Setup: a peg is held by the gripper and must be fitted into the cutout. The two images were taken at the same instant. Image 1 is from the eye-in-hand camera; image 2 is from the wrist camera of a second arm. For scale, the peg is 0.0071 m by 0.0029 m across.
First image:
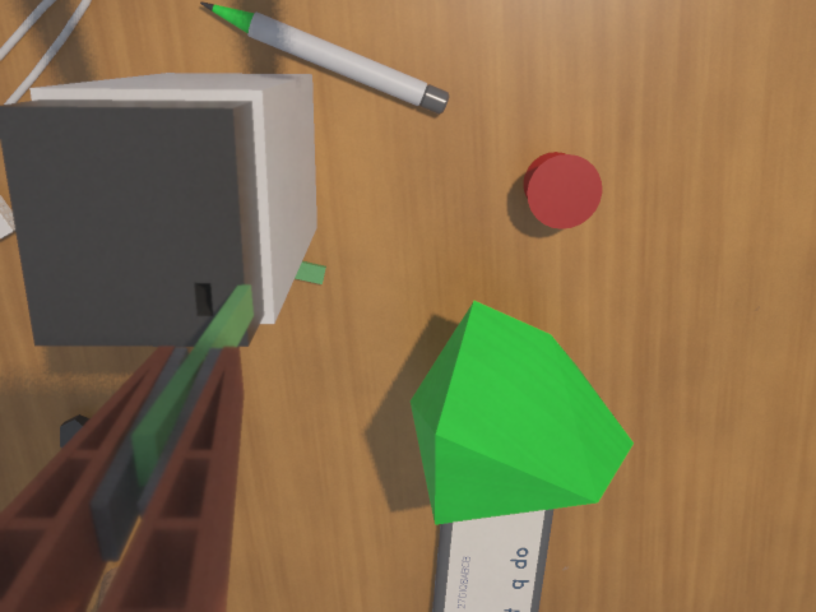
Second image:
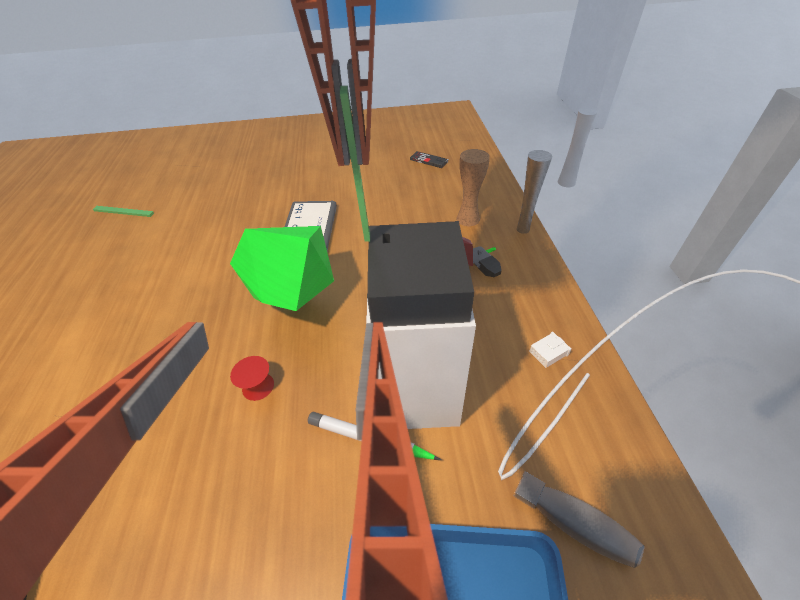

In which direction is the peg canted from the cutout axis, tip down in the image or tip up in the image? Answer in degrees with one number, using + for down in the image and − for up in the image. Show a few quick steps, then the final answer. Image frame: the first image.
Tip at [245, 300]
50 mm back along its center line: [192, 387]
If it were straight, that would be at [185, 401]
The difference has a component of 13.8 px up in the image
At about 5.74 px/mm, that's 13.8 / 5.74 = 2.4 mm
Its tail end leans asin(2.4 / 50) = 3° that way, so its tip points down in the image
Answer: +3
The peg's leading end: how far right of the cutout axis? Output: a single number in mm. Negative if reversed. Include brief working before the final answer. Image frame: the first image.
Tip at [245, 300], cutout at [203, 300]
Gap along the axis ≈ 2.0 mm
Pushed straight in, it lands at [247, 297]
Its miss has a component of 44.0 px right
Scale that way ≈ 4.46 px/mm
Offset = 44.0 / 4.46 = 9.9 mm
Answer: +9.9
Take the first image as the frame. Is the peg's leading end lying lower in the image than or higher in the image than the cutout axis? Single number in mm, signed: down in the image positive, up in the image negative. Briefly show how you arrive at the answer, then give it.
Tip at [245, 300], cutout at [203, 300]
Gap along the axis ≈ 2.0 mm
Pushed straight in, it lands at [247, 297]
Its miss has a component of 2.1 px up in the image
Scale that way ≈ 4.23 px/mm
Offset = 2.1 / 4.23 = 0.5 mm
Answer: -0.5
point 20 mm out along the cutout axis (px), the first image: [179, 332]
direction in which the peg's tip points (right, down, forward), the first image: [-0.04, -0.28, 0.96]
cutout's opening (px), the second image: [386, 238]
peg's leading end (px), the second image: [367, 236]
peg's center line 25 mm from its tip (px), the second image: [360, 196]
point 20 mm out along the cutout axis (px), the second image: [383, 205]
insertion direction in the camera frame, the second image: [0.04, 0.67, 0.74]
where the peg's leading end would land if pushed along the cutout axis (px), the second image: [367, 239]
